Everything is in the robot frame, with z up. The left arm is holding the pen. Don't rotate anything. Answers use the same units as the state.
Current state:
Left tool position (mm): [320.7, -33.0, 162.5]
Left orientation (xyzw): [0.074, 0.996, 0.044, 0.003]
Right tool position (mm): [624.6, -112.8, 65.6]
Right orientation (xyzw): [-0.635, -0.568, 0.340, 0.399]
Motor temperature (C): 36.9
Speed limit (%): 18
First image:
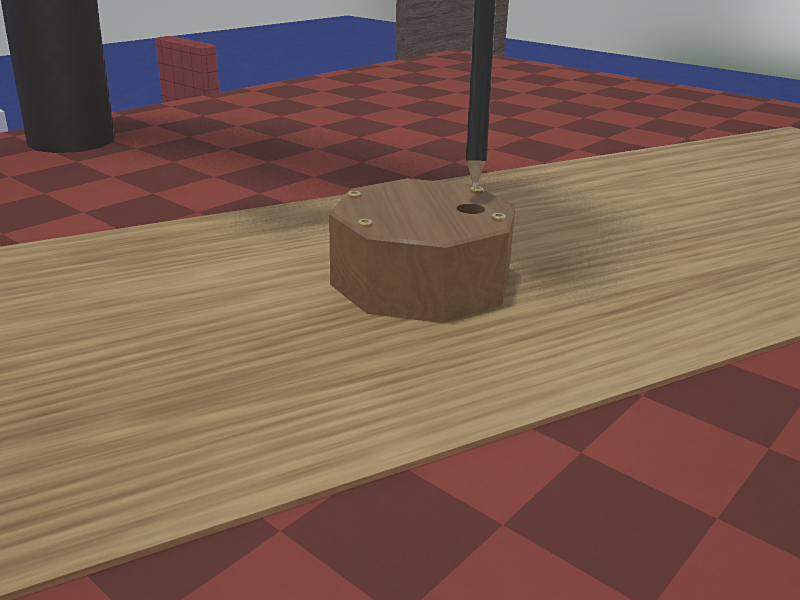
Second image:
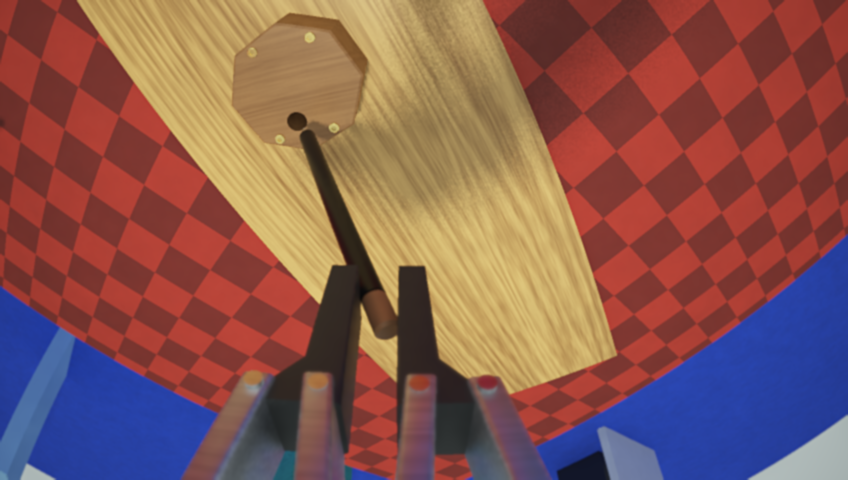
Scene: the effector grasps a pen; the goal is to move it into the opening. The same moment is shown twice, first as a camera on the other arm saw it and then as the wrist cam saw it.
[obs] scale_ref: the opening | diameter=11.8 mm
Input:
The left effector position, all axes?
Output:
[320.7, -33.0, 162.5]
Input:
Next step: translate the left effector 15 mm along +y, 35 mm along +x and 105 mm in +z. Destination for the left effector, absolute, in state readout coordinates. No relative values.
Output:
[355.7, -18.0, 267.5]
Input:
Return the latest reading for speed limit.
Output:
18%
